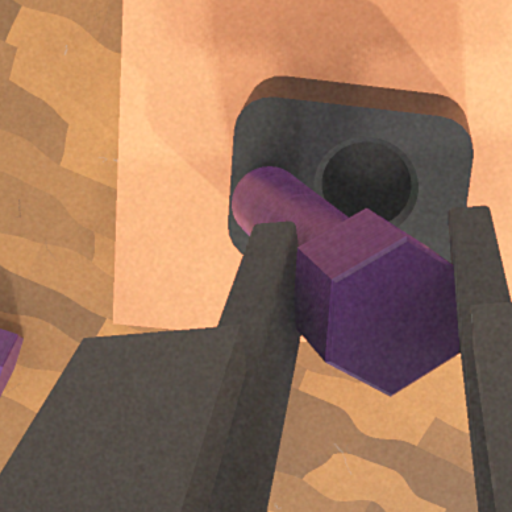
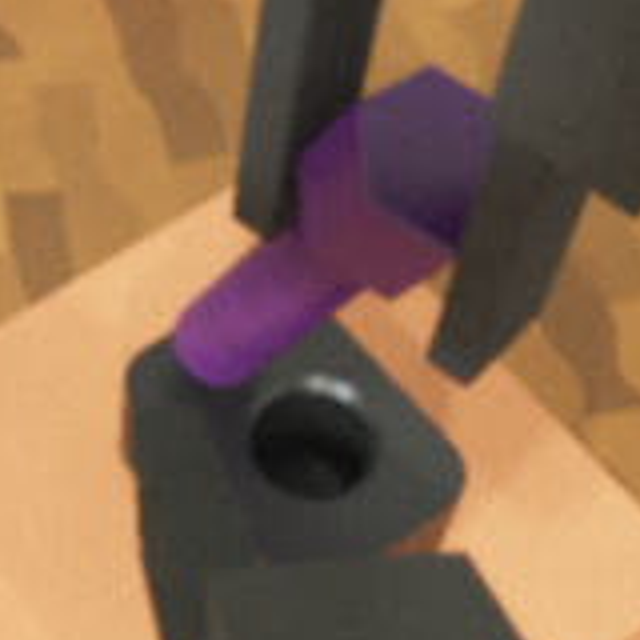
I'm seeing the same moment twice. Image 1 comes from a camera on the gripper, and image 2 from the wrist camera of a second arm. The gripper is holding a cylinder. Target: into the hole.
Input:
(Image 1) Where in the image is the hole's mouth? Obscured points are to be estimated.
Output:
[366, 187]

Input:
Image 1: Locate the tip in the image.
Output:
[267, 202]

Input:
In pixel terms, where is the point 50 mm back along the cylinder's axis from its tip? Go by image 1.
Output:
[363, 286]

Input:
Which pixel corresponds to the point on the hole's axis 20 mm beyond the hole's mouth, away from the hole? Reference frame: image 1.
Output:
[362, 223]

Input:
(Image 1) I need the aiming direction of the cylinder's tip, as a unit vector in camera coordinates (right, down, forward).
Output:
[-0.43, -0.25, 0.87]

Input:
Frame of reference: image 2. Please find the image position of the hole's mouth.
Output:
[312, 437]

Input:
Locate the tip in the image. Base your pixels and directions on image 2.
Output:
[218, 339]

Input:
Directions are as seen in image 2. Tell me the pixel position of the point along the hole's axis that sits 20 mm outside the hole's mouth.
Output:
[331, 358]

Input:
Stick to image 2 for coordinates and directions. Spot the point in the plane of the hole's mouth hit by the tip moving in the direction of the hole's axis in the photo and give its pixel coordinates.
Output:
[215, 359]

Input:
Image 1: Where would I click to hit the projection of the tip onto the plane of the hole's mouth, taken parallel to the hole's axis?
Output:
[270, 193]

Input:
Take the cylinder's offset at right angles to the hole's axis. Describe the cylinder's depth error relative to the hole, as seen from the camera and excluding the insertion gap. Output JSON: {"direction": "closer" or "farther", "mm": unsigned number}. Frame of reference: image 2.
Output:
{"direction": "farther", "mm": 9}

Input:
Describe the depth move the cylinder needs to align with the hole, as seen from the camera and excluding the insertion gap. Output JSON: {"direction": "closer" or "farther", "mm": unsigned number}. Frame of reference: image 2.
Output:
{"direction": "closer", "mm": 9}

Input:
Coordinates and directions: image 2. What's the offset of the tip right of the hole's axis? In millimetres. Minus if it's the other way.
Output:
-15

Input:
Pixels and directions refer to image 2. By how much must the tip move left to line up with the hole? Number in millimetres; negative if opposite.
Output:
-15

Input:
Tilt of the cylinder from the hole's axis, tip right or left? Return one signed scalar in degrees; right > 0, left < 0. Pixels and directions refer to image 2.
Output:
-20

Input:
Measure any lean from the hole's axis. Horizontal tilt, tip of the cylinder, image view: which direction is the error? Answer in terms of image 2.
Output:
Left

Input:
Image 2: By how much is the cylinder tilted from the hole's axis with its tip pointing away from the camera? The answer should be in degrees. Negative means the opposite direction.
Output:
+10

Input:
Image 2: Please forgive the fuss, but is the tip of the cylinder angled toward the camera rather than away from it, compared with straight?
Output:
No
